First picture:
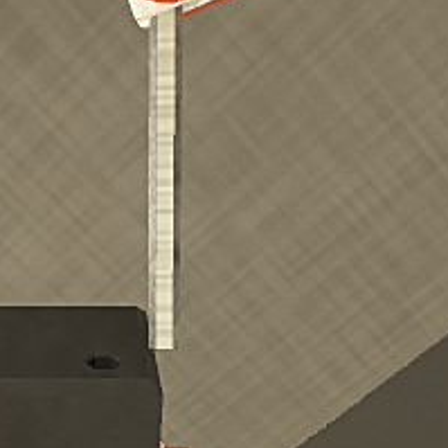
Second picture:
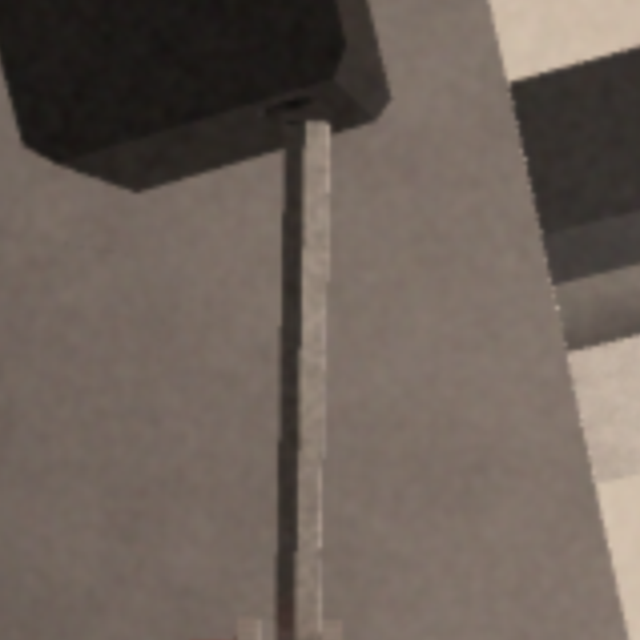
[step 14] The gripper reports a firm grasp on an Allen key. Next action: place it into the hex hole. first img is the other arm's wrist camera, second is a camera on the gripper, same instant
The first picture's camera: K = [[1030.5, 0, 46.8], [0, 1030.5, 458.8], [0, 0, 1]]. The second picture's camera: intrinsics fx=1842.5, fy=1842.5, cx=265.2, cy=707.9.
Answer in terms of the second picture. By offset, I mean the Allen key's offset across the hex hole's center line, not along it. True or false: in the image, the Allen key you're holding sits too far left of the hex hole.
False

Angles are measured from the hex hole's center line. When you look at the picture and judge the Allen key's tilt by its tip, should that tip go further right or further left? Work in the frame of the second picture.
The tip should go further left.

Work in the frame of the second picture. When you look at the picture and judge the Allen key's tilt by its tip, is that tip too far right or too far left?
The tip is too far right.

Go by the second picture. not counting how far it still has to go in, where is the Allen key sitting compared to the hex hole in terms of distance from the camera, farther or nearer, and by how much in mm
nearer, 7 mm

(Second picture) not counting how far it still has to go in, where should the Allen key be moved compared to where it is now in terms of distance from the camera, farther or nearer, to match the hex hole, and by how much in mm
farther, 7 mm

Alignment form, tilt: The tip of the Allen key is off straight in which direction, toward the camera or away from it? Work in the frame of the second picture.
The tip is off straight by 4° toward the camera.
